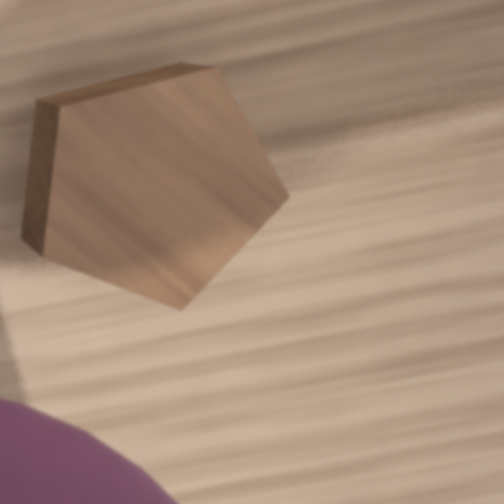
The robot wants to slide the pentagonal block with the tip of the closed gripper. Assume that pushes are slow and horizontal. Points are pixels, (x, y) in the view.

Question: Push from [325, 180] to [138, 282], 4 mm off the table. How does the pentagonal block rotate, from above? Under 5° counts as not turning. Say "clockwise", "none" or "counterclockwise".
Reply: clockwise

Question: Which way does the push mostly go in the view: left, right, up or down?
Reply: left
